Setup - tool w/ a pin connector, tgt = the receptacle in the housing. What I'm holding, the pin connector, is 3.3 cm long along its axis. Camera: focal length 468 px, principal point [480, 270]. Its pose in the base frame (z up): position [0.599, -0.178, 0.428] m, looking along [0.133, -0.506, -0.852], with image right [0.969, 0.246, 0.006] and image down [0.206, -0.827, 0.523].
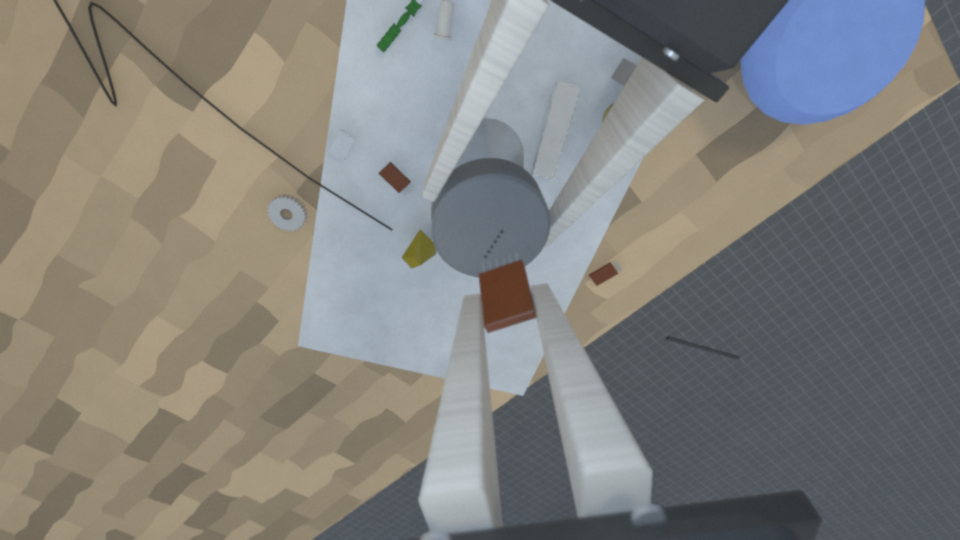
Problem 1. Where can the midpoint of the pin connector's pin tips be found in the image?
[499, 258]
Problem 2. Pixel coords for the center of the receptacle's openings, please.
[493, 244]
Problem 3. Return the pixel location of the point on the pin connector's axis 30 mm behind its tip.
[509, 314]
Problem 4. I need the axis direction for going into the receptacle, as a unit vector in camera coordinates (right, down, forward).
[-0.09, -0.58, 0.81]
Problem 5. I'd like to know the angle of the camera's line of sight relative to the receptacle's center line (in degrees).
33°
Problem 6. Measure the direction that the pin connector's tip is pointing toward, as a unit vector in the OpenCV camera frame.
[-0.07, -0.61, 0.79]
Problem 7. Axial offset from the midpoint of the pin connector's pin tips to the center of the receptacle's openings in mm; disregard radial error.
11.8 mm
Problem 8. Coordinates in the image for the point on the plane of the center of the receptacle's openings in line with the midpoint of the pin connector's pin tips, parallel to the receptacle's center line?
[495, 241]
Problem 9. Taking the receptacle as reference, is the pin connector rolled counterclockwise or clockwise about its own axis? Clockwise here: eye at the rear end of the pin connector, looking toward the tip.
clockwise
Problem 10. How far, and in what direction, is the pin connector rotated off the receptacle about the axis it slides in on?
40 degrees clockwise
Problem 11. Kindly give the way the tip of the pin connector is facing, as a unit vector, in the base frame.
[-0.08, 0.08, -0.99]
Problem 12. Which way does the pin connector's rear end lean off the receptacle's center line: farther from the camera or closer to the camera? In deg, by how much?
farther, 2°
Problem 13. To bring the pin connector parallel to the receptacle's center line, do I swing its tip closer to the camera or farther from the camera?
farther
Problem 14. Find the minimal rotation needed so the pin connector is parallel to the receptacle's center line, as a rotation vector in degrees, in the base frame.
[-2, 1, 0]
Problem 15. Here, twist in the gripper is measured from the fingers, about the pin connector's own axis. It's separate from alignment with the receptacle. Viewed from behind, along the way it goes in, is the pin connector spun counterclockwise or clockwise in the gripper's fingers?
counterclockwise
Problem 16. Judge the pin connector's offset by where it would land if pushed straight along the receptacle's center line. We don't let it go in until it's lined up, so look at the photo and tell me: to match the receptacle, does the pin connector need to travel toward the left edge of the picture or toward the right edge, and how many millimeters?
Toward the left edge, 1.0 mm
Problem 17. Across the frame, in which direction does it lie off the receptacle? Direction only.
right
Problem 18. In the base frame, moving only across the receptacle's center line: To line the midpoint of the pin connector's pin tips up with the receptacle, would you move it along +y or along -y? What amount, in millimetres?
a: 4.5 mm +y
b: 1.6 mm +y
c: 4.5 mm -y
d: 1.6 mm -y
d
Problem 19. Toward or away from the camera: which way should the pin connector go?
Away from the camera
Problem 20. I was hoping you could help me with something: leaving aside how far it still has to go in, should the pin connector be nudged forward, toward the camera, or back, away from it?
back
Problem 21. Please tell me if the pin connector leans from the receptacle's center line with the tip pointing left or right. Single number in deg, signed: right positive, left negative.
2
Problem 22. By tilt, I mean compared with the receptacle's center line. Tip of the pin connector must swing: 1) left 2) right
1
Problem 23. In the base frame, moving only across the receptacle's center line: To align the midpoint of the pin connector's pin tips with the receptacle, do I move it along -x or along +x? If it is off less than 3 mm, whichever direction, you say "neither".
neither
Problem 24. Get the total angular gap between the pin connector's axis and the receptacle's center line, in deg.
2°
